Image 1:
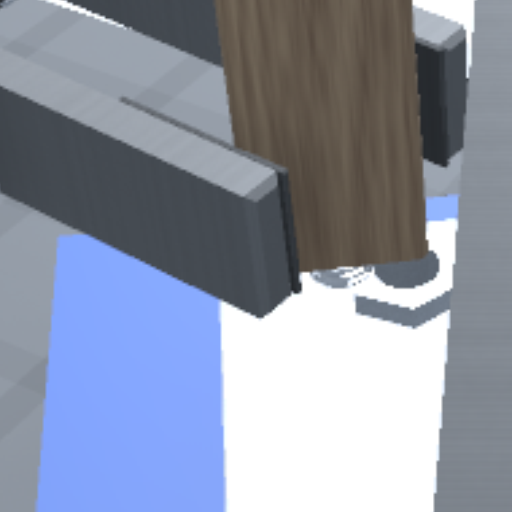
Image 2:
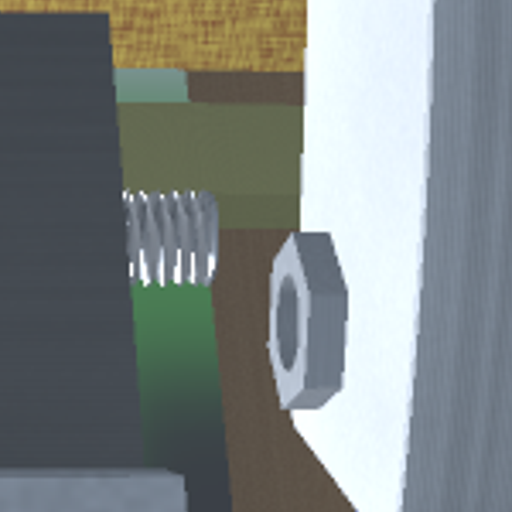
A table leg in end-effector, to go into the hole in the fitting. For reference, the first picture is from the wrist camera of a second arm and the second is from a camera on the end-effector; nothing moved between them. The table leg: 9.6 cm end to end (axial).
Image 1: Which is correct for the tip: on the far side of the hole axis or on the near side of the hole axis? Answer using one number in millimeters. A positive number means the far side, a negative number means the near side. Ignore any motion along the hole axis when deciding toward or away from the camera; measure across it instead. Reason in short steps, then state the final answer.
Image 1: tip at (341, 268), hole at (407, 266)
Image 2: tip at (211, 238), hole at (287, 322)
Let g be the gap along the axis, d the offset away from image 1's camera, and s the offset to the right in image 1
s ≈ -10.3 mm
In image 1 it looks 0.5 mm out along the axis: 0.75 g + 0.66 d + 0.02 s = 0.5
In image 2 it looks -8.5 mm across the axis (down is positive): 0.97 d - 0.26 s = -8.5
Solving: g = 11.1 mm, d = -11.5 mm
Answer: -11.5
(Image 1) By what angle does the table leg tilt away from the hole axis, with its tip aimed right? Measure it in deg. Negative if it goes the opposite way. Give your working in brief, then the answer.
Tip at (341, 268)
30 mm back along its center line: (325, 111)
If it were straight, that would be at (325, 111)
The difference has a component of 0.1 px right
At about 7.13 px/mm, that's 0.1 / 7.13 = 0.0 mm
Its tail end leans asin(0.0 / 30) = 0° that way
Answer: 0
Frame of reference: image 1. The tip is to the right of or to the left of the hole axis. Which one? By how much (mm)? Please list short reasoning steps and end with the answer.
Tip at (341, 268), hole at (407, 266)
Gap along the axis ≈ 11.1 mm
Pushed straight in, it lands at (346, 320)
Its miss has a component of 65.0 px left
Scale that way ≈ 6.34 px/mm
Offset = 65.0 / 6.34 = 10.3 mm
Answer: 10.3 mm left
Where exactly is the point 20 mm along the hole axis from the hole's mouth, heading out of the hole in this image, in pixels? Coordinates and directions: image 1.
(400, 170)
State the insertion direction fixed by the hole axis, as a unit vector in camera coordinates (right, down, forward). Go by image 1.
[-0.05, 0.79, 0.62]
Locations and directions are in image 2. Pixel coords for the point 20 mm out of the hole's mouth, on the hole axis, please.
(110, 322)
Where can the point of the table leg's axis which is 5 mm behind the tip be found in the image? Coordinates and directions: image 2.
(162, 238)
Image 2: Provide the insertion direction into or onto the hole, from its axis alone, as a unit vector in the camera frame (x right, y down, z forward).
[1.00, 0.01, 0.04]
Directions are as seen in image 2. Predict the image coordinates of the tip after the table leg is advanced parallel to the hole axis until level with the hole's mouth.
(316, 239)
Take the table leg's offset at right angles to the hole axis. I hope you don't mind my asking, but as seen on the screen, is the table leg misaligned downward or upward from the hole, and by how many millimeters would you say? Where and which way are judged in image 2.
Upward, 8.9 mm
